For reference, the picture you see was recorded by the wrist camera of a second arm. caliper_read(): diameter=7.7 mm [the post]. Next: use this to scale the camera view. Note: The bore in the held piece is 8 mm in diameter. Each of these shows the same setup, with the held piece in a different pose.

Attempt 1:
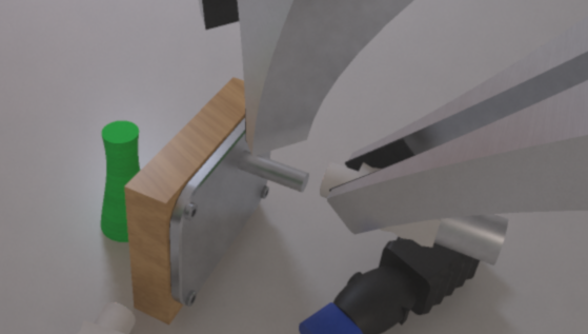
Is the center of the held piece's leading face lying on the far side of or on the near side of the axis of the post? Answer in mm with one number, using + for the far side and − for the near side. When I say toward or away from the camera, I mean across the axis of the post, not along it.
-3.3
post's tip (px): [305, 182]

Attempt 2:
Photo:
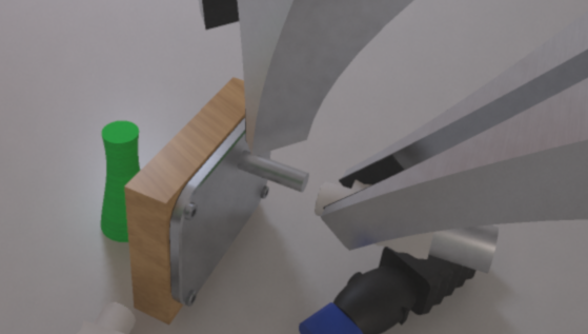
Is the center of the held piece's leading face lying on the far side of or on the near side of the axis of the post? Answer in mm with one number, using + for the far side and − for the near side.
3.0
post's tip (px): [305, 182]

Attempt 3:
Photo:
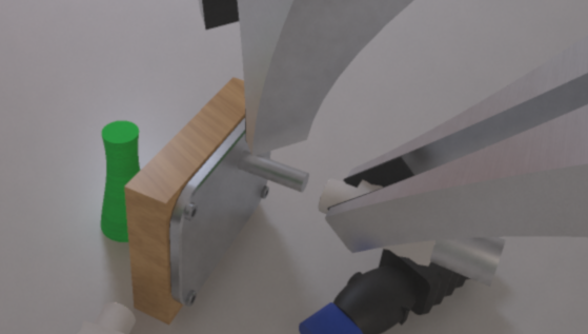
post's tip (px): [305, 182]

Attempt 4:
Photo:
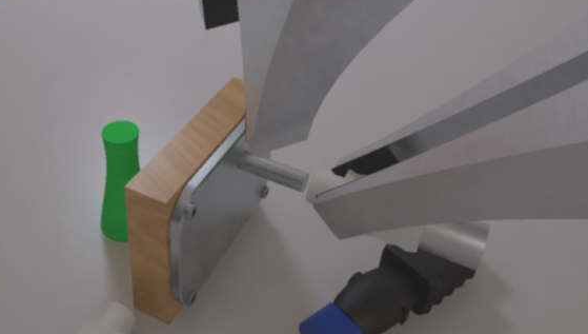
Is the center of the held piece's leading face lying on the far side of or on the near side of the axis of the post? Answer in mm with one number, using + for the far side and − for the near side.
0.0
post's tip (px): [305, 182]

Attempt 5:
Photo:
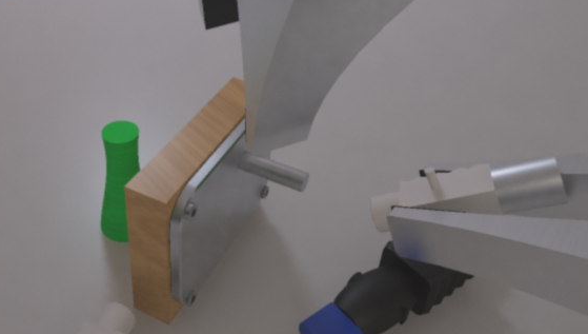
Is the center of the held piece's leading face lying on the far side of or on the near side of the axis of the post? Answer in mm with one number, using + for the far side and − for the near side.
2.0
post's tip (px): [305, 182]

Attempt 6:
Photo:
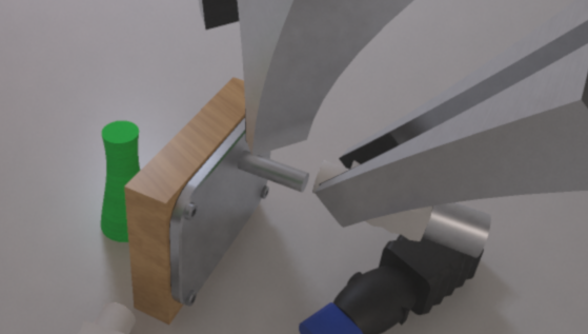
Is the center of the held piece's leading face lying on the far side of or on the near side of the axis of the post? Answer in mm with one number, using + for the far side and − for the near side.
2.7
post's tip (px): [305, 182]

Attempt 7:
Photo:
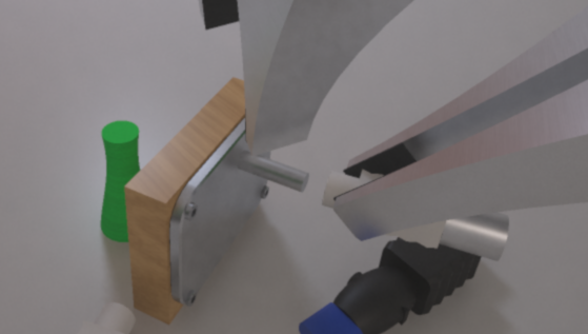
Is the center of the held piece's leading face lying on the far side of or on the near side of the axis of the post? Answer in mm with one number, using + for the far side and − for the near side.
-2.0
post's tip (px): [305, 182]

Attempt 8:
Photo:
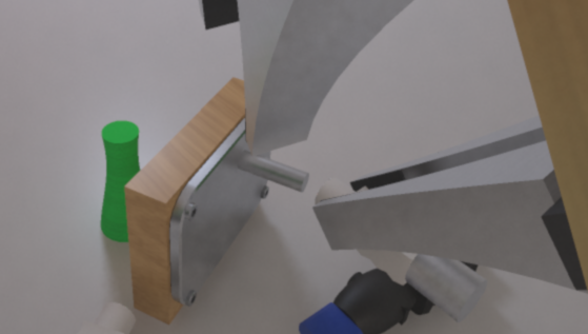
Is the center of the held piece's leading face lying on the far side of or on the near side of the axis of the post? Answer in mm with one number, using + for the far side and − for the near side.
2.0
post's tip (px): [305, 182]
